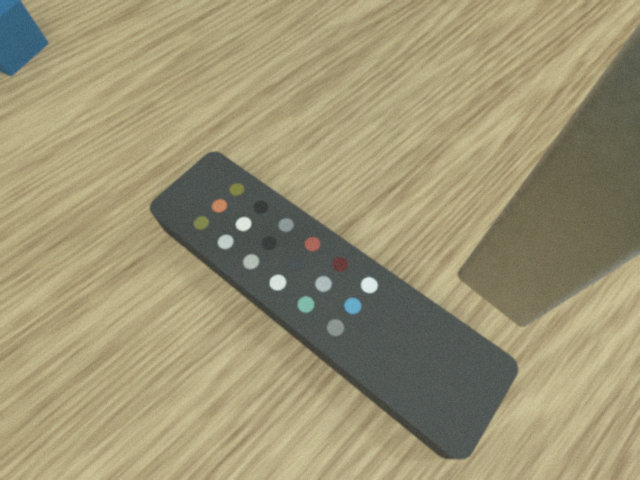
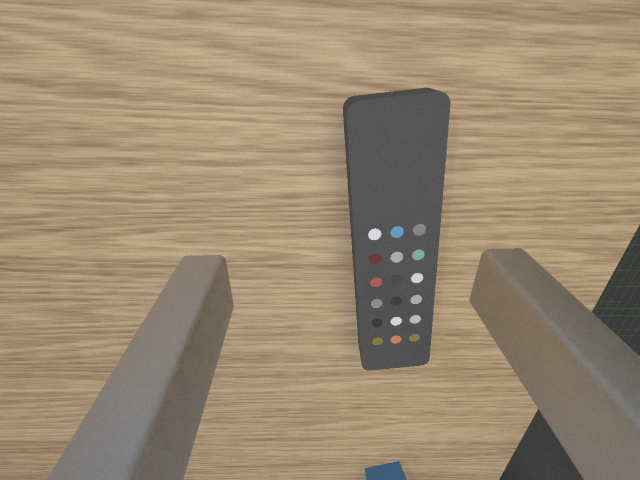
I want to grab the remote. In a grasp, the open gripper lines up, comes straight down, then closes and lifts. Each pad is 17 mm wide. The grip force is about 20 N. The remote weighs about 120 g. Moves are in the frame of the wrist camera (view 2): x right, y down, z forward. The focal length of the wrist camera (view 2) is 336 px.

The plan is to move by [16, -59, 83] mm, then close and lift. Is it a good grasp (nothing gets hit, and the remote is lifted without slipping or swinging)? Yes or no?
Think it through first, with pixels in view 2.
Open fingertips: [308, 141] and [431, 139]
Their height above the table: 8 mm
Way in: a finger hits the remote at [448, 126].
Answer: No

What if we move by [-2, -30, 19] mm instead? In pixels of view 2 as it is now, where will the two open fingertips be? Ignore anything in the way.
[241, 176] and [440, 172]

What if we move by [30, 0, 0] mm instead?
[350, 283] and [594, 277]
